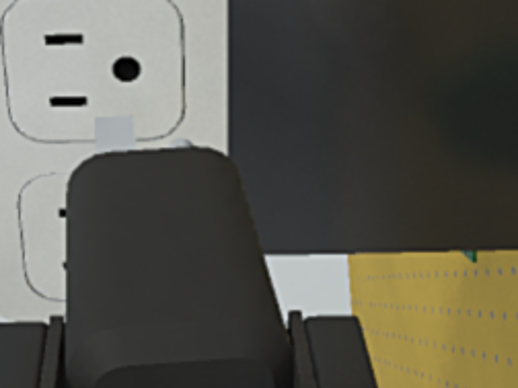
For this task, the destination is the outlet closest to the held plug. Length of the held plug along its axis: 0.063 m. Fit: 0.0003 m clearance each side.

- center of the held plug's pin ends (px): (145, 151)
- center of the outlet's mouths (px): (94, 70)
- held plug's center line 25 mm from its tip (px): (157, 234)
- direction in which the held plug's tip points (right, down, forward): [-0.06, -0.36, 0.93]
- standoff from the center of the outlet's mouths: 18.1 mm
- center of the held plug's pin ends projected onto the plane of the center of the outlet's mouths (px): (146, 99)
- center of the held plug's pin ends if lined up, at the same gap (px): (88, 119)
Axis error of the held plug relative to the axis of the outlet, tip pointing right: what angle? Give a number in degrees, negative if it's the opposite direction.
-4
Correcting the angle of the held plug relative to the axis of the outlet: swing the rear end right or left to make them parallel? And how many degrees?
4° left
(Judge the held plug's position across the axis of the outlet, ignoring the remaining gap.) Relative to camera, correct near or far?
Near
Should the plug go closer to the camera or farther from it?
Closer
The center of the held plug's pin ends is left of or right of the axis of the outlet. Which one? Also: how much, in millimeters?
9.8 mm right
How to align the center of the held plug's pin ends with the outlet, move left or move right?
left
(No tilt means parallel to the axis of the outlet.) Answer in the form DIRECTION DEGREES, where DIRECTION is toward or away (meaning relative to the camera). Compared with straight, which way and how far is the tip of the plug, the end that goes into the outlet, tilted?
away 3
